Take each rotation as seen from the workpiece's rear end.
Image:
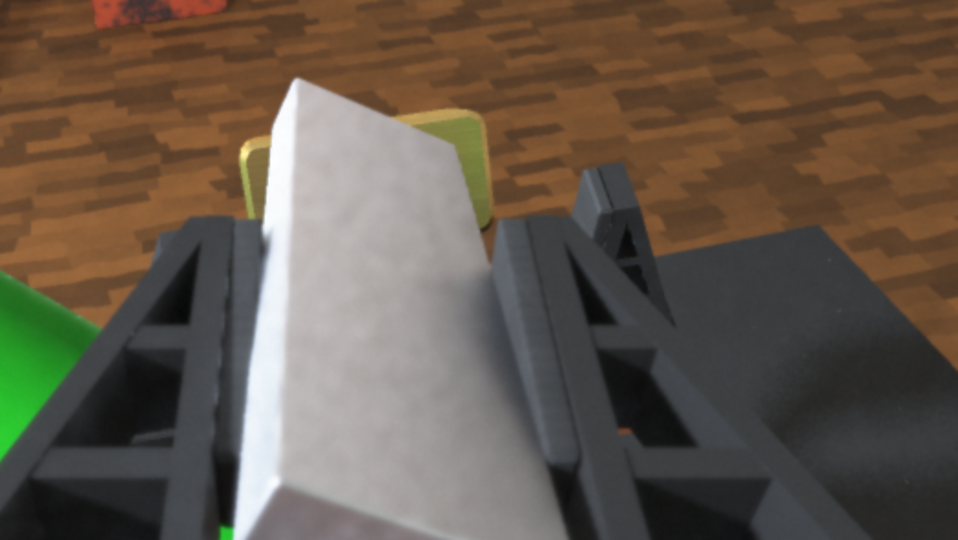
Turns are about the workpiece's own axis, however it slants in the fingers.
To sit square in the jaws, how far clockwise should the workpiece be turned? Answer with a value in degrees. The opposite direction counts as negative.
-24
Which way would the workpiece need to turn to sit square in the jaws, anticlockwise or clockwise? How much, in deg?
24° anticlockwise
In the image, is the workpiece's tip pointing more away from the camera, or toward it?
Away
